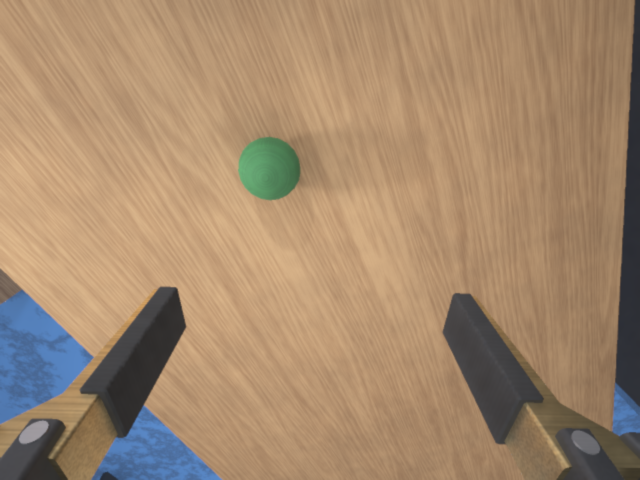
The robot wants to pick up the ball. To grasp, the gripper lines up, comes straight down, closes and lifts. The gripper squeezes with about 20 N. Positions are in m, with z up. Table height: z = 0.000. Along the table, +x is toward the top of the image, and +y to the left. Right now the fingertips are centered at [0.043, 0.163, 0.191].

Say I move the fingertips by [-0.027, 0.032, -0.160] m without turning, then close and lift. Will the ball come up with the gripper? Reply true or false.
false

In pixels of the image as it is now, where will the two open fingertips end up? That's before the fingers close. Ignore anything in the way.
[225, 211] and [337, 214]

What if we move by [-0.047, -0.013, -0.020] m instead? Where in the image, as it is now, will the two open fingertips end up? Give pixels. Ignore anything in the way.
[245, 354] and [440, 358]

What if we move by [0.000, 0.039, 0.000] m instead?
[76, 307] and [341, 313]

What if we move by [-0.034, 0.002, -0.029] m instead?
[215, 323] and [409, 327]

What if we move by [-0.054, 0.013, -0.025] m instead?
[198, 357] and [384, 361]
